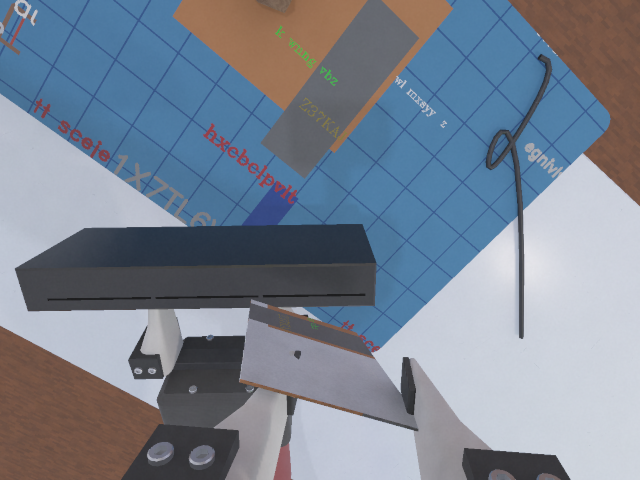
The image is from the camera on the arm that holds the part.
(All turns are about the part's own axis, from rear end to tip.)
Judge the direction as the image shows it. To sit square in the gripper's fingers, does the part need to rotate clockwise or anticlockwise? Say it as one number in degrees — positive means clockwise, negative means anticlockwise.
-18
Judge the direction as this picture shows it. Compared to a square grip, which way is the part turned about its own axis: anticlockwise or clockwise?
Clockwise
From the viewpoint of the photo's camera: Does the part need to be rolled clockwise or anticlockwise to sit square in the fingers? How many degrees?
Anticlockwise, 18°
